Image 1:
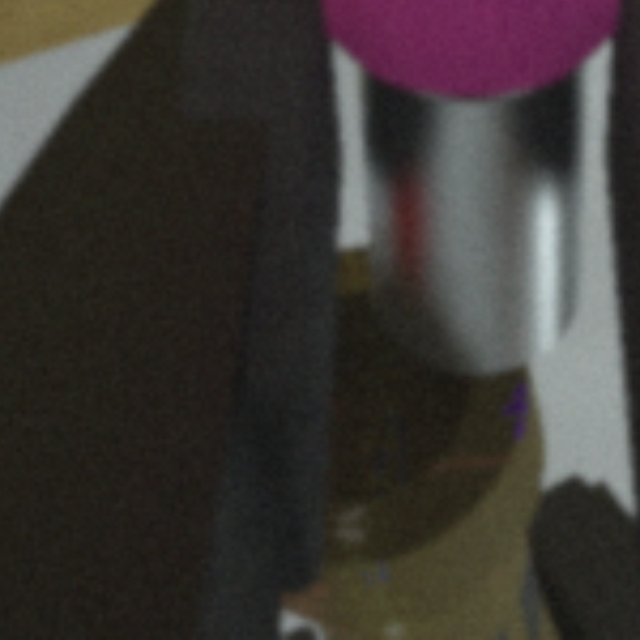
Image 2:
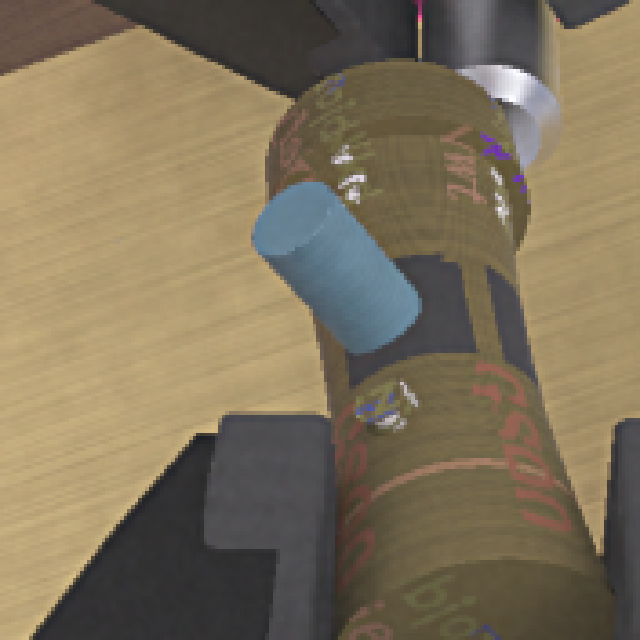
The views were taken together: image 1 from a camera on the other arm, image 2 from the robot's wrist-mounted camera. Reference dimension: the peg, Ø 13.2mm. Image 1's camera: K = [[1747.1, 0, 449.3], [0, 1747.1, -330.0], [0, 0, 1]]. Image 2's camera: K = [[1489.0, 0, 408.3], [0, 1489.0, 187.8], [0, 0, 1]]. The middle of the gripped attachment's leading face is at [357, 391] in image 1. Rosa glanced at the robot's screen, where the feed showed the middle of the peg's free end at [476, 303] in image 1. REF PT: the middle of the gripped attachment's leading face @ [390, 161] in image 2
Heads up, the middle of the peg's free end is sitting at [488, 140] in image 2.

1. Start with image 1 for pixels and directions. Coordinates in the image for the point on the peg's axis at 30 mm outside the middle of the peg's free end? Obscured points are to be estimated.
[481, 573]
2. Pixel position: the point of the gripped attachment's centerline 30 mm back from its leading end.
[434, 614]
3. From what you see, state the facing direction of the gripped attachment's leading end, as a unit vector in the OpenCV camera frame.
[-0.16, -0.79, -0.60]
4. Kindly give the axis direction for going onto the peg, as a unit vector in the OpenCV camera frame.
[-0.02, -0.85, -0.53]
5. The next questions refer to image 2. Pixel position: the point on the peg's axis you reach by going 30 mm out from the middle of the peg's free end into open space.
[489, 390]
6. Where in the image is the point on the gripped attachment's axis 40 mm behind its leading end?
[458, 533]
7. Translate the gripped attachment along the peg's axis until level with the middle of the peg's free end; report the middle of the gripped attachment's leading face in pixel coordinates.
[392, 140]
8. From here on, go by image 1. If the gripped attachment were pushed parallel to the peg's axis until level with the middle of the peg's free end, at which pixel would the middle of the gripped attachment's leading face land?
[355, 360]
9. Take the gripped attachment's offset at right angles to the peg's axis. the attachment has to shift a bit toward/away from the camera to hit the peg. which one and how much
away, 3.7 mm
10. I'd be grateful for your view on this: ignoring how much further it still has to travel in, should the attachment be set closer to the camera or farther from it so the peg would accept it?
farther
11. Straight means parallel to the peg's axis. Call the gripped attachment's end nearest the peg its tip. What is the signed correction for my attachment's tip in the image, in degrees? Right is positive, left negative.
8.1°
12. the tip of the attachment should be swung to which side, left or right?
right
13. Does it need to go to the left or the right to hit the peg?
right
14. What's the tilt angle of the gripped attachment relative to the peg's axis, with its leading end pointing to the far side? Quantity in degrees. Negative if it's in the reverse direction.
-4.5
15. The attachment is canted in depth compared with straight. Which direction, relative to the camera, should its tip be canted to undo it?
Away from the camera
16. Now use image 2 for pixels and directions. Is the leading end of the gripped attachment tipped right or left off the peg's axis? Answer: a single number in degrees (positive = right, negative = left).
-9.2
